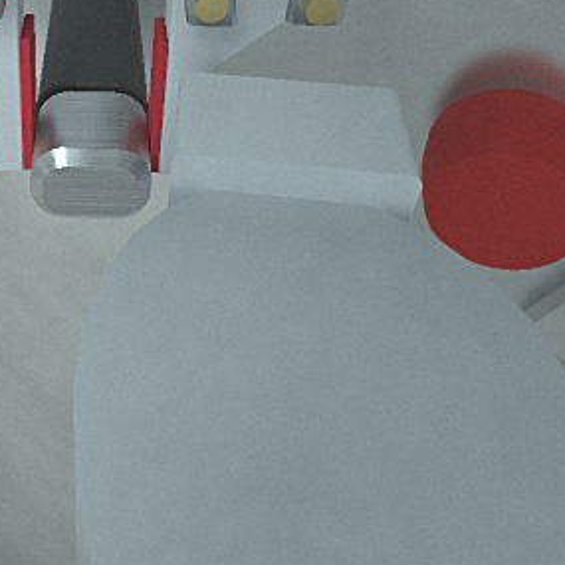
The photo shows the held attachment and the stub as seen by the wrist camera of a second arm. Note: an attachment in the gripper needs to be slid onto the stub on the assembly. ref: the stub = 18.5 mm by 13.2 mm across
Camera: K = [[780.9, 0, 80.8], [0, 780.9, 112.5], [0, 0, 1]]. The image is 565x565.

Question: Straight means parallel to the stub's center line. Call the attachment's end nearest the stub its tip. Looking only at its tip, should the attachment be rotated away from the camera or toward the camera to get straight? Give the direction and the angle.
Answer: Away from the camera, 7°

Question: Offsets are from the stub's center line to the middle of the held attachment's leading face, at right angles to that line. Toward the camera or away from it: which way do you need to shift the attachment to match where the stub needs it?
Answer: Away

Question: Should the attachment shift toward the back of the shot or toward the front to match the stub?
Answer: Toward the back

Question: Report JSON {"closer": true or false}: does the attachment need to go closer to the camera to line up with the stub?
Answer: {"closer": false}

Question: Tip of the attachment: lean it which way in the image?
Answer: Left

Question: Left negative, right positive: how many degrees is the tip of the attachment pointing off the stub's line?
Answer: 9°

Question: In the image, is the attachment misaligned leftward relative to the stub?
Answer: No
